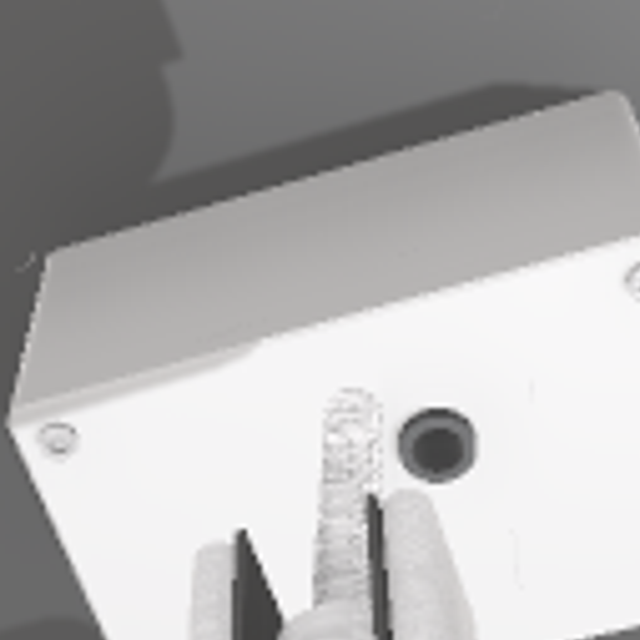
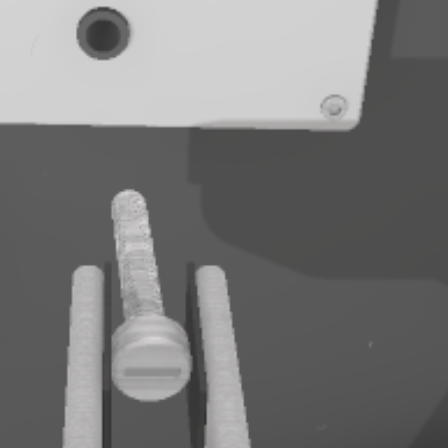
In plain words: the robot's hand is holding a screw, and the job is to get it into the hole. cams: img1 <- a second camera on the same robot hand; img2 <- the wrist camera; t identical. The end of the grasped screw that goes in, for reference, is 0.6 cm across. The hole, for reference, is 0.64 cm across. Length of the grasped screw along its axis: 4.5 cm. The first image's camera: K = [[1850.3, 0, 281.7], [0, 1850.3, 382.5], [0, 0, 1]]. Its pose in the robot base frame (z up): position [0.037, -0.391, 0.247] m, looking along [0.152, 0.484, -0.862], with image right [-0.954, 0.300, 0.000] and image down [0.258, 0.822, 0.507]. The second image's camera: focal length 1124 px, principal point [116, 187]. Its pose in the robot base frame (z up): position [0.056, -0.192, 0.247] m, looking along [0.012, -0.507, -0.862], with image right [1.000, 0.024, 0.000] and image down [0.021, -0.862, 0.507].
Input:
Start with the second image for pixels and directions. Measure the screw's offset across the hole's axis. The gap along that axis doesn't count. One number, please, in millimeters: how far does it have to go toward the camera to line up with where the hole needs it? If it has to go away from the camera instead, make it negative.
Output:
+22.0 mm
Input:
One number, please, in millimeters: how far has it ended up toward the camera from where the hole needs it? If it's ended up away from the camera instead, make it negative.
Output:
-22.0 mm
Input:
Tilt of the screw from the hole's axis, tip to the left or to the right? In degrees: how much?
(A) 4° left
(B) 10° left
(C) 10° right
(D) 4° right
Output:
A
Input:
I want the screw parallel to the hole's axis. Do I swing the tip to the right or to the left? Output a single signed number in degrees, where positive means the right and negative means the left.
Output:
4
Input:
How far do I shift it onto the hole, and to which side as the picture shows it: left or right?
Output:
4.5 mm to the left
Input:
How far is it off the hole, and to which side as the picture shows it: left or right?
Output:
4.5 mm to the right
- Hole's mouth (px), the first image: [438, 450]
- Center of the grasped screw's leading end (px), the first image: [353, 410]
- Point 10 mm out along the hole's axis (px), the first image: [444, 496]
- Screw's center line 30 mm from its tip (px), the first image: [344, 586]
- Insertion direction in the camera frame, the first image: [0.00, -0.51, 0.86]
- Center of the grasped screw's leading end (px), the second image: [128, 203]
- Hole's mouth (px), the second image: [103, 36]
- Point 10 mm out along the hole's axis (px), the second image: [102, 58]
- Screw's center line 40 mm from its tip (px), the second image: [149, 348]
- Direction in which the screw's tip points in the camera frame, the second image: [-0.06, -0.51, 0.86]
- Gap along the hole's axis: 22.4 mm
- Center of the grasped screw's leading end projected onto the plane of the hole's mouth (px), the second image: [127, 143]
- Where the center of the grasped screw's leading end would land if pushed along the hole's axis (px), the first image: [347, 309]
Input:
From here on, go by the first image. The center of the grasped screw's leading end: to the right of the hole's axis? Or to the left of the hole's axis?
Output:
Left
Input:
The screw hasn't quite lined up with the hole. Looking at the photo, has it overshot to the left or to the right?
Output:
It has overshot to the left.
